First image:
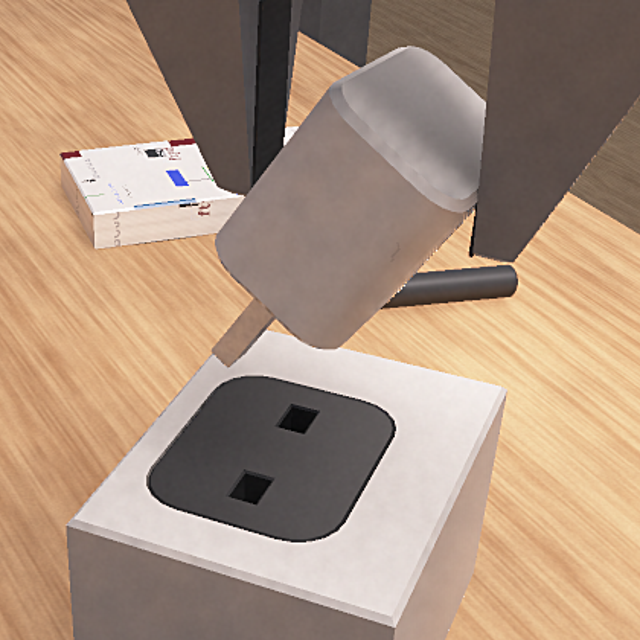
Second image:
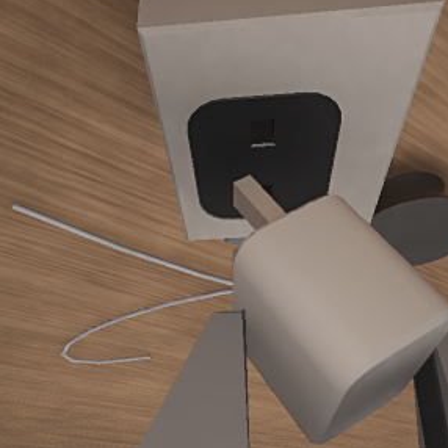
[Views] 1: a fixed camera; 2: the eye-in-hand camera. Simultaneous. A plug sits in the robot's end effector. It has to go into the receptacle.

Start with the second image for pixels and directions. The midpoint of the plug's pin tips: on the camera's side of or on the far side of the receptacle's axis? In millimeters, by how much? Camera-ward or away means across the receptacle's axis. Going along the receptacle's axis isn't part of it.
camera's side, 5 mm
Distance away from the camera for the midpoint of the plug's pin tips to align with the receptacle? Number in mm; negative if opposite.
5
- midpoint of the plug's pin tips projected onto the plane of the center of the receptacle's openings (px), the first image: (251, 428)
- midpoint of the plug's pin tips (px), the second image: (239, 224)
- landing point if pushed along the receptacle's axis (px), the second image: (237, 154)
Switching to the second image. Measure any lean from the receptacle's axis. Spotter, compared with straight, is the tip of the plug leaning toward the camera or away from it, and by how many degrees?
Away from the camera, 4°
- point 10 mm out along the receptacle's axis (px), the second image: (264, 199)
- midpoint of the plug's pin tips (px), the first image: (256, 329)
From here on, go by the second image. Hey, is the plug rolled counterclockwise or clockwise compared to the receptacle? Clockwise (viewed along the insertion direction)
clockwise
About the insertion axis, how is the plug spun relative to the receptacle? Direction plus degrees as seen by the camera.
CW 5°
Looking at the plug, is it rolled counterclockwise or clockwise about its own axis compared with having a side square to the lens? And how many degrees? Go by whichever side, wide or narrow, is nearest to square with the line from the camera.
clockwise, 27°
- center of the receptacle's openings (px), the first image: (274, 451)
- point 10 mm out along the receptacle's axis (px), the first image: (277, 403)
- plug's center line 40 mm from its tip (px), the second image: (352, 357)
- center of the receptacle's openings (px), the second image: (263, 166)
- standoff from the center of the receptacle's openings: 20 mm
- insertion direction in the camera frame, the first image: [-0.02, 0.80, 0.60]
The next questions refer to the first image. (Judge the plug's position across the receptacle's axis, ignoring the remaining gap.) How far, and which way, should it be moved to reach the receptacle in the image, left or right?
4 mm right
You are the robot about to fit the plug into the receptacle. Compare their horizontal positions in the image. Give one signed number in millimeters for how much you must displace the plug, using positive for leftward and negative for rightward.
-4 mm
